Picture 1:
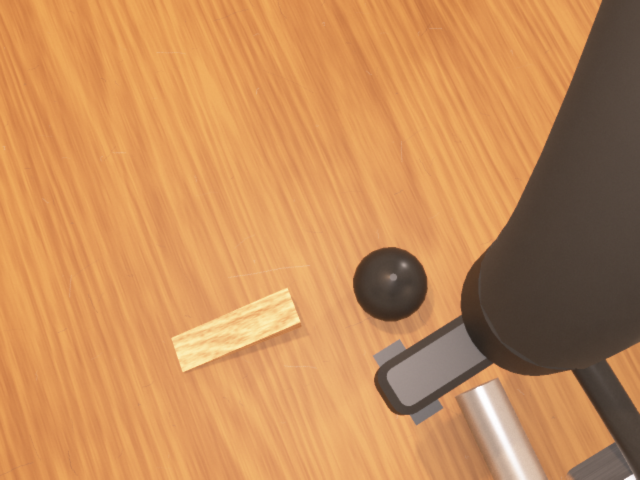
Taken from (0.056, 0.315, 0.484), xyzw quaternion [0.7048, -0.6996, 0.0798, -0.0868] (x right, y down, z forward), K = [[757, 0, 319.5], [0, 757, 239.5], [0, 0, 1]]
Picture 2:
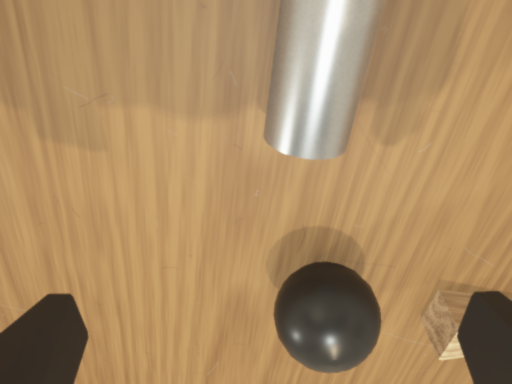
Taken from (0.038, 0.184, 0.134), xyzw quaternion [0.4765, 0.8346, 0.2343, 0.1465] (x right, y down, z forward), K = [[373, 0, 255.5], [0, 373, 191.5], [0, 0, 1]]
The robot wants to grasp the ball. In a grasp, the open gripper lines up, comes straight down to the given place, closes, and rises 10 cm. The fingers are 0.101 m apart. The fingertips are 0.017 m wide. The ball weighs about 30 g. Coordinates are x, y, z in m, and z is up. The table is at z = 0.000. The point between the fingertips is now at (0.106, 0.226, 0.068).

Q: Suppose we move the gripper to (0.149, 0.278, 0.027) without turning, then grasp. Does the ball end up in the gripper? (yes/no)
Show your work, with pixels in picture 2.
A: Open fingertips: (204, 338) and (432, 337)
Their height above the table: 0.027 m
Way in: clear.
The fingers overlap it by 0.019 m from their tips.
Width at the pads: 0.044 m
Once gripped, the pads press on it about 10° from head-on.
Weight: about 30 g
Center of mass: (326, 315), 0.010 m horizontally from the middle of where it's gripped
The pads can hold that.
Answer: yes

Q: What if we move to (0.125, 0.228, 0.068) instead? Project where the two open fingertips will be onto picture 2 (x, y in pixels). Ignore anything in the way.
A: (66, 354) and (415, 354)

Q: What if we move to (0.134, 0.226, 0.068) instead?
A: (53, 369) and (390, 370)

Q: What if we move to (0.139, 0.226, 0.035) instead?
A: (92, 294) and (357, 292)

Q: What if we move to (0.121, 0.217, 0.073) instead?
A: (22, 353) and (404, 353)

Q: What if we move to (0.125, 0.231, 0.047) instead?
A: (102, 303) and (401, 301)
